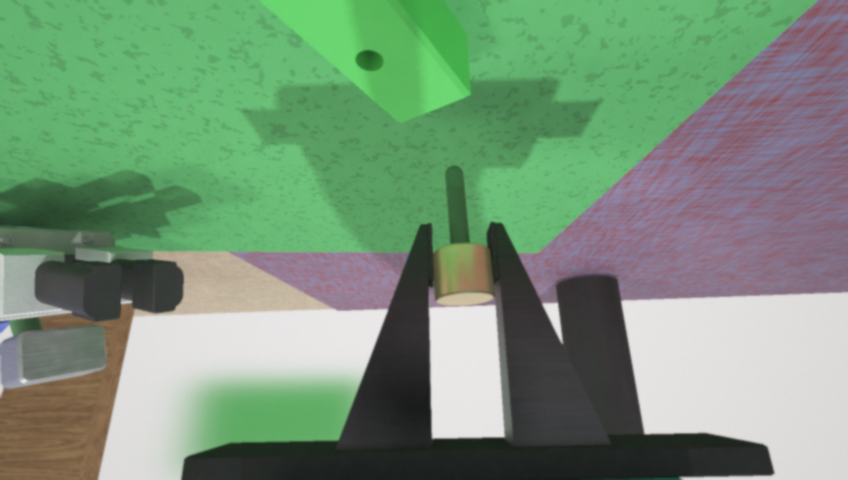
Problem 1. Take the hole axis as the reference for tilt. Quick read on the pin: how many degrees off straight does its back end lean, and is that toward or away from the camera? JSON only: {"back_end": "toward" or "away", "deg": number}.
{"back_end": "toward", "deg": 2}
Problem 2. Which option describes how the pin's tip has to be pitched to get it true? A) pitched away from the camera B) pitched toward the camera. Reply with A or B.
B
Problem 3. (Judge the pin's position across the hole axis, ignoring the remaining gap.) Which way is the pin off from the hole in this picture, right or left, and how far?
Right, 23 mm
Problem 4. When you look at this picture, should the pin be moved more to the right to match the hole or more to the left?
left
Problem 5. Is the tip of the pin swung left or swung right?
It's swung left.
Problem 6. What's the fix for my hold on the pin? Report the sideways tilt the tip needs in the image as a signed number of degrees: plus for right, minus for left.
2°
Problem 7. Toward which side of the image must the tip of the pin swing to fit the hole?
Right
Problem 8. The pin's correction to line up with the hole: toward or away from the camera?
Toward
